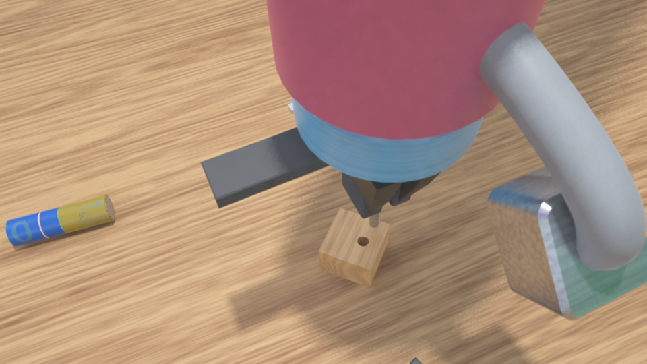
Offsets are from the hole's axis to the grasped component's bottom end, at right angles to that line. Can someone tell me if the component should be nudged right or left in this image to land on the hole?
It should be nudged left.

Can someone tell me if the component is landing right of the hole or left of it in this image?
It's landing right of it.

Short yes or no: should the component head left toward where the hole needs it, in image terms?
Yes

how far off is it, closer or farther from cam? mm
farther, 5.0 mm

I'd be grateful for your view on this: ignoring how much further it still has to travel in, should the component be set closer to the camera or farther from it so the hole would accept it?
closer
